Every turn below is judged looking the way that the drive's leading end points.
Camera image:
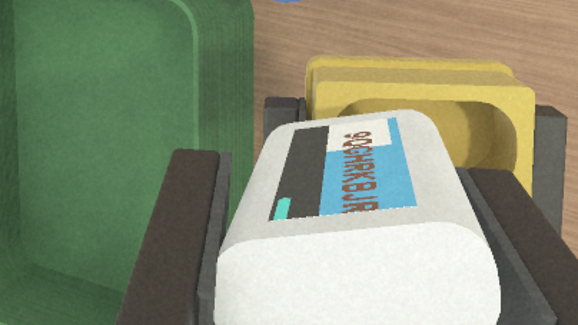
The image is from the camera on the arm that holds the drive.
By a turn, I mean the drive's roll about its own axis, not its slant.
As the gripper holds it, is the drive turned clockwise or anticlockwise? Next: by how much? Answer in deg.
Anticlockwise, 12.9°
